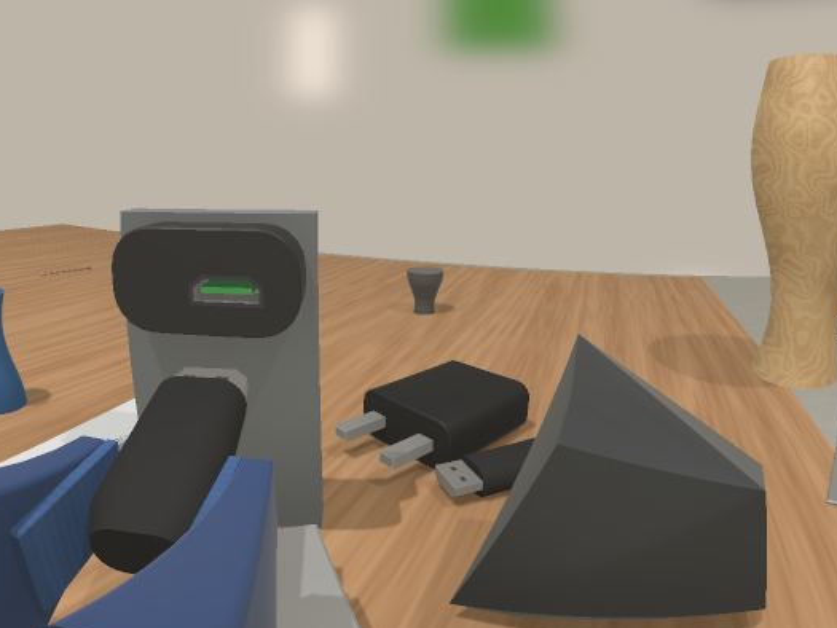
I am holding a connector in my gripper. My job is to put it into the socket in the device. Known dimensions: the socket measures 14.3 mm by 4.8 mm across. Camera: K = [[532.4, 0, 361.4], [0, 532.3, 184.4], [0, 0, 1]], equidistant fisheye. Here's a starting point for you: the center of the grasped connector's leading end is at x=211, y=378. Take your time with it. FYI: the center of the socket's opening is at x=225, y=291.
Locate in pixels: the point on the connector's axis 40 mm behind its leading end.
x=154, y=515
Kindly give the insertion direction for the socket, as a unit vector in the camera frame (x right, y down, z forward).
[-0.01, -0.04, 1.00]
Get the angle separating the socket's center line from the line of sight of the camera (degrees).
20 deg
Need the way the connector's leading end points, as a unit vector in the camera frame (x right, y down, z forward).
[-0.07, -0.11, 0.99]
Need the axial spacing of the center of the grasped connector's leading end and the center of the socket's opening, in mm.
14.4 mm
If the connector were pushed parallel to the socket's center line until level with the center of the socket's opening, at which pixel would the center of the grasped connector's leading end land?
x=228, y=352
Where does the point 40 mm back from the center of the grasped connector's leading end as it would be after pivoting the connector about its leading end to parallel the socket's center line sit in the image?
x=133, y=496
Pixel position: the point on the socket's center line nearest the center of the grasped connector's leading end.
x=207, y=309
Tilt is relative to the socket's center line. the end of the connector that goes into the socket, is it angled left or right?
left
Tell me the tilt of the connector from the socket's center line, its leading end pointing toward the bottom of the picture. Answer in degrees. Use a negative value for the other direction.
-4
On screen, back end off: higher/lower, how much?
Lower, 4°
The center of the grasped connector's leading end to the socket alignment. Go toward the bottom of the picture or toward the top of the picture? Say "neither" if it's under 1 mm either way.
up
